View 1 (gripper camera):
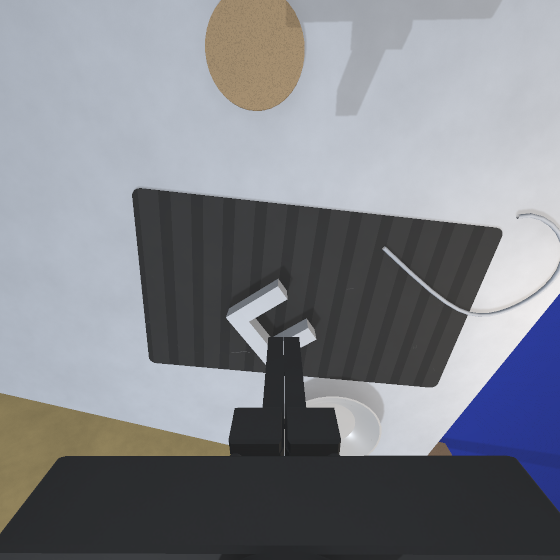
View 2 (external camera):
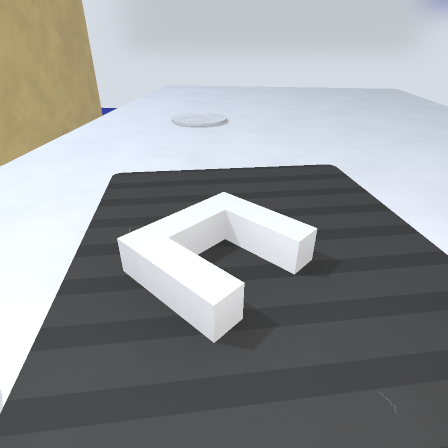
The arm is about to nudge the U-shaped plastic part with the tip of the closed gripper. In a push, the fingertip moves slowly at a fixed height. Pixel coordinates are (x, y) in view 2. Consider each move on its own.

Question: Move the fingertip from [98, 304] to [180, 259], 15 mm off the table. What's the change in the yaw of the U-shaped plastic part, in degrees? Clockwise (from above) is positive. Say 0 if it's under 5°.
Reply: 0

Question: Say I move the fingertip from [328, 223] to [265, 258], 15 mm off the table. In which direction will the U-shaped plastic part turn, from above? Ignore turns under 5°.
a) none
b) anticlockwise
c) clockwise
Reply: c

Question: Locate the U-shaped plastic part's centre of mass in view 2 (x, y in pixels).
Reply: [212, 245]

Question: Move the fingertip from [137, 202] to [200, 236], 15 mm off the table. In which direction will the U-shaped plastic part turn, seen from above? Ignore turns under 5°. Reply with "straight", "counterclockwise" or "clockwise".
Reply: straight

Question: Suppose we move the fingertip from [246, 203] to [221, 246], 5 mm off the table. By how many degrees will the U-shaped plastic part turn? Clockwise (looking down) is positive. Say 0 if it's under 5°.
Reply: 0
